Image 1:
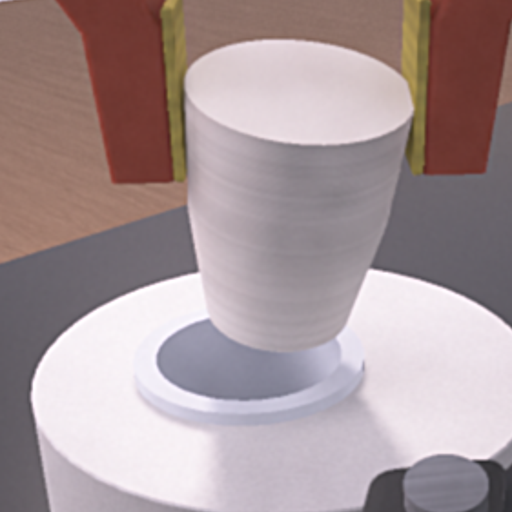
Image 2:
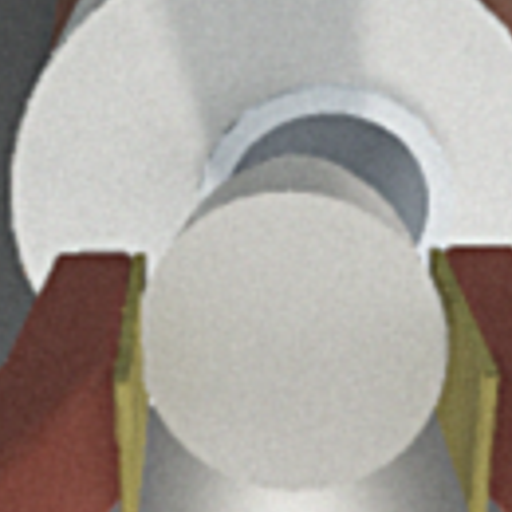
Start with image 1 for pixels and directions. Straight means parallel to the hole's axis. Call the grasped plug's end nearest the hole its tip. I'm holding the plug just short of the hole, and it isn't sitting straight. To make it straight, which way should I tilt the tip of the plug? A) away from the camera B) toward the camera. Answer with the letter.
B

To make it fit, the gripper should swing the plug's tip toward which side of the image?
Right

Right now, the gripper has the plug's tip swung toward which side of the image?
Left

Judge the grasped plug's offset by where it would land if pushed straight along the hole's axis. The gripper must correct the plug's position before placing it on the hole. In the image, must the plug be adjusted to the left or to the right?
To the left
